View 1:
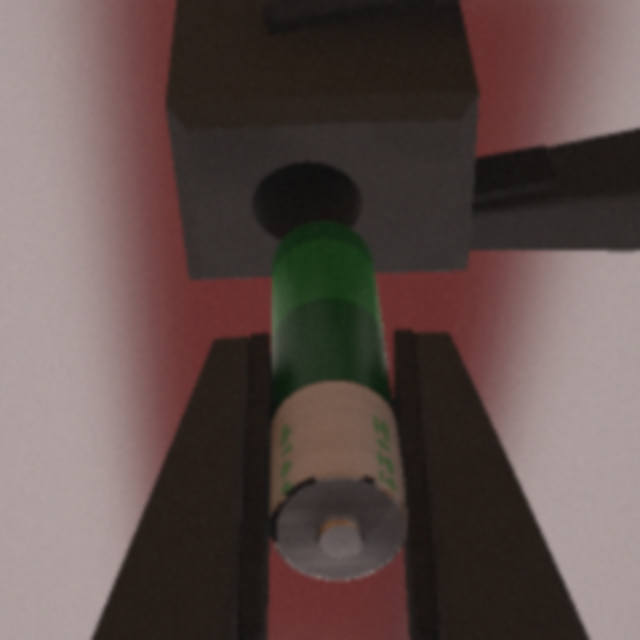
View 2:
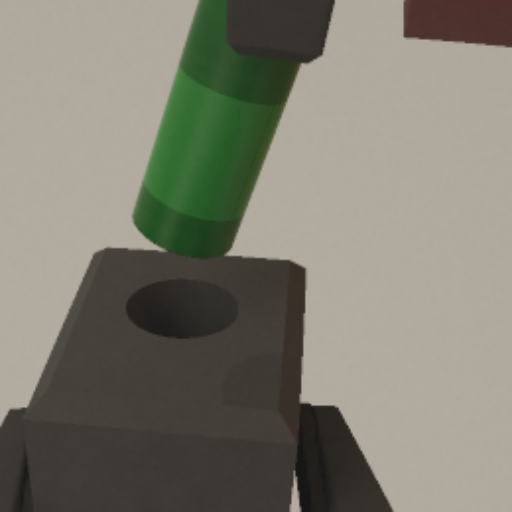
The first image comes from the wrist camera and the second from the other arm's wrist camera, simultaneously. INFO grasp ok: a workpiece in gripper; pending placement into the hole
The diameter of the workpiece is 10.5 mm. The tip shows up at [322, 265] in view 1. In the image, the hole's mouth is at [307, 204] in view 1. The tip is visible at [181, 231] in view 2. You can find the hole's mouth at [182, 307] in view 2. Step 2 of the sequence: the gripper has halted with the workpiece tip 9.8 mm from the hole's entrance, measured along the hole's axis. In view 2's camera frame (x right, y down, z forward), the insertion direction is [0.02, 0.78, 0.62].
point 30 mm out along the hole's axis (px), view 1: [312, 414]
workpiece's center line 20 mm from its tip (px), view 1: [329, 364]
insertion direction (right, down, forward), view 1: [0.02, -0.75, 0.66]
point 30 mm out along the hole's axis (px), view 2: [183, 31]
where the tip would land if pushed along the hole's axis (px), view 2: [181, 314]
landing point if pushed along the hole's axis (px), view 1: [320, 204]
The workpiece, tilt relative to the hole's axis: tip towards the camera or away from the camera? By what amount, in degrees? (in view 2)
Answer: away, 2.9°
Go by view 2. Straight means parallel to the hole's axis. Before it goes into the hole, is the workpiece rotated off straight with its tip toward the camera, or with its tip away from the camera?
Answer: It's rotated with its tip away from the camera.
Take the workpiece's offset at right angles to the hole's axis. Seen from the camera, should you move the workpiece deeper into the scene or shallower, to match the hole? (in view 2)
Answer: Deeper
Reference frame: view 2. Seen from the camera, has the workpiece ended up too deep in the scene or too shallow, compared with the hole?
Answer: Too shallow
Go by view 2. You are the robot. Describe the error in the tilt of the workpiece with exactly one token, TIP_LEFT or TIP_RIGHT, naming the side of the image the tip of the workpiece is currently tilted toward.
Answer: TIP_LEFT
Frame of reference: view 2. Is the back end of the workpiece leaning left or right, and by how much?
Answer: Right, 16.2°
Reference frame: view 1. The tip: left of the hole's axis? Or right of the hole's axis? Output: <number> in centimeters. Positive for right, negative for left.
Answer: 0.14
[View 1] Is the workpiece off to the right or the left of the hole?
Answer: It's off to the right.
